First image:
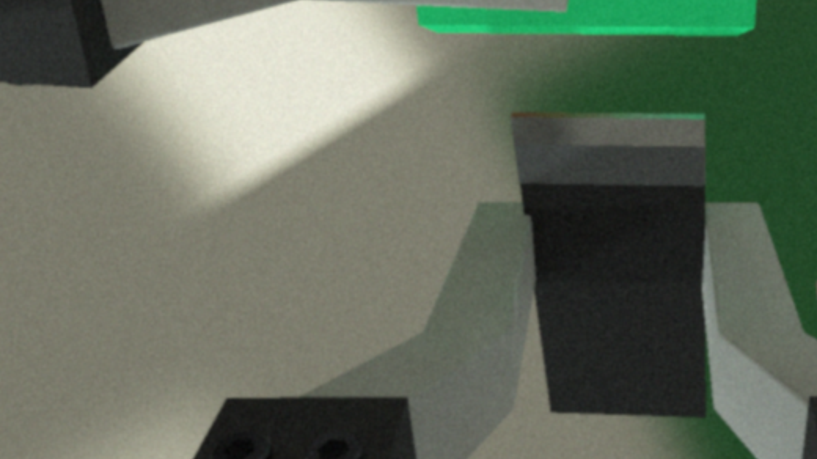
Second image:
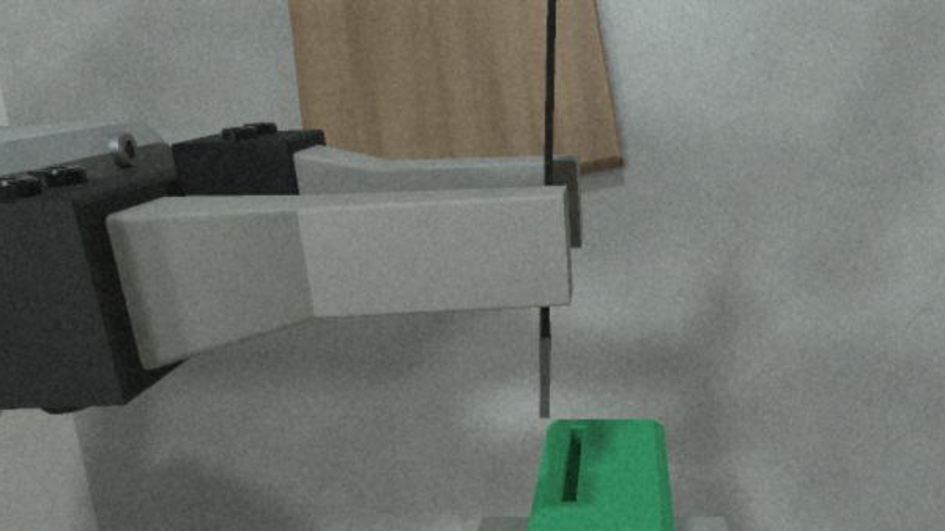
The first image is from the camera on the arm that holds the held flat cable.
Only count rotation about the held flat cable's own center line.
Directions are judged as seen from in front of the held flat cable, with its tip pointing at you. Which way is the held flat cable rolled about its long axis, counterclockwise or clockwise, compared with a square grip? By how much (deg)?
5 deg clockwise
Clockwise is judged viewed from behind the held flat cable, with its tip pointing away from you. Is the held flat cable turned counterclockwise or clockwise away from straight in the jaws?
Counterclockwise
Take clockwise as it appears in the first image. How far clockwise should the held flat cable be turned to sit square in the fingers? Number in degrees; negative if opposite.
-5
